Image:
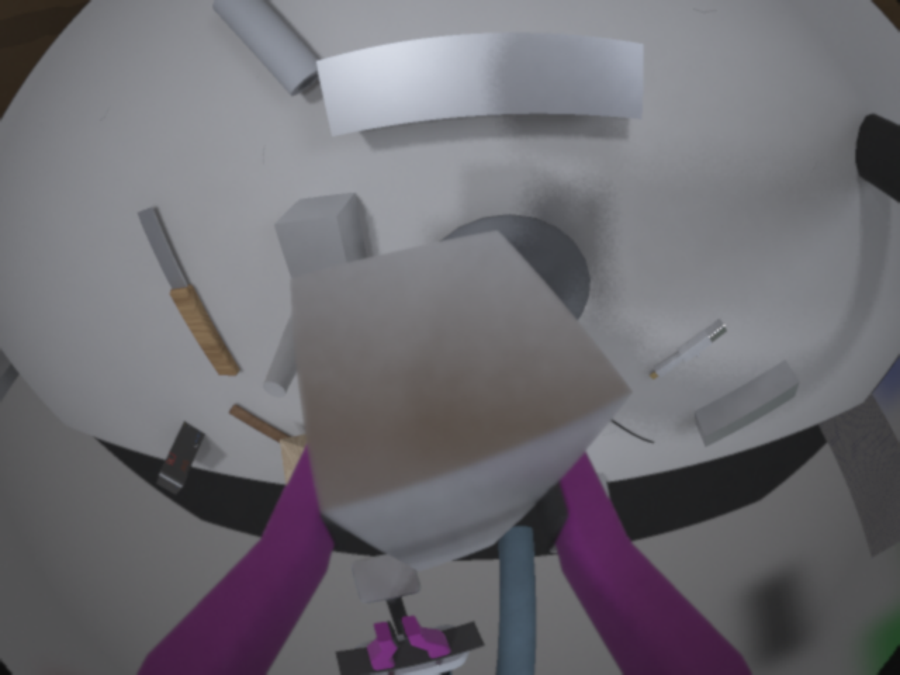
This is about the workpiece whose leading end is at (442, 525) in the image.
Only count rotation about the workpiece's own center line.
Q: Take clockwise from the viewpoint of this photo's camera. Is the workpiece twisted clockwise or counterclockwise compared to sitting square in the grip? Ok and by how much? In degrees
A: Counterclockwise, 20.9°
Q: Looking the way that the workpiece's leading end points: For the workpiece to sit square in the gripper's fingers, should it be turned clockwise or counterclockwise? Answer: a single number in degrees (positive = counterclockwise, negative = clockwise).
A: -20.9
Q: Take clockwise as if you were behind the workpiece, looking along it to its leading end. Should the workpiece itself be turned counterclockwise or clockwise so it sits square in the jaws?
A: Clockwise
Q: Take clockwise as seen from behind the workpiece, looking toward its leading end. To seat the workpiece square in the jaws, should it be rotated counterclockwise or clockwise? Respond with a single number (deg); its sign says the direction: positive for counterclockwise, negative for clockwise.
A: -20.9
